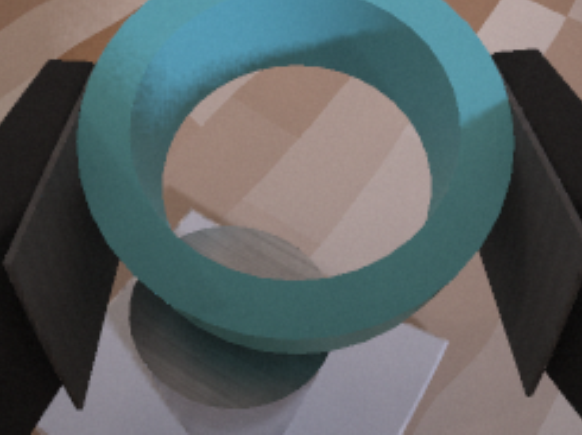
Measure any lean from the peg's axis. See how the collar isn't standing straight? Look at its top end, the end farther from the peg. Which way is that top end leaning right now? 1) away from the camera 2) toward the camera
2
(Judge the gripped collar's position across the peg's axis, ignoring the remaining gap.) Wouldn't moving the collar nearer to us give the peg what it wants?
Yes
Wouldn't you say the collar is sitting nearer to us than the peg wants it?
No
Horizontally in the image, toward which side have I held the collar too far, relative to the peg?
The right.
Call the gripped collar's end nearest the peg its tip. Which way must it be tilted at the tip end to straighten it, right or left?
left
